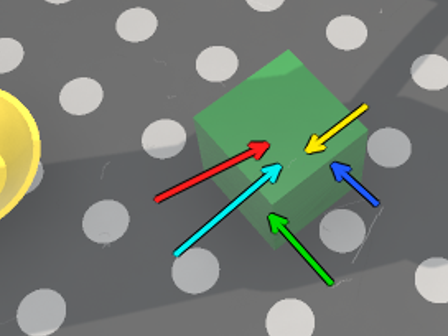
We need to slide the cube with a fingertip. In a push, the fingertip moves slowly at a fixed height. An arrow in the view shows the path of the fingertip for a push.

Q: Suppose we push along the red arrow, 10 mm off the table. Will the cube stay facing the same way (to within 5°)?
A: No.
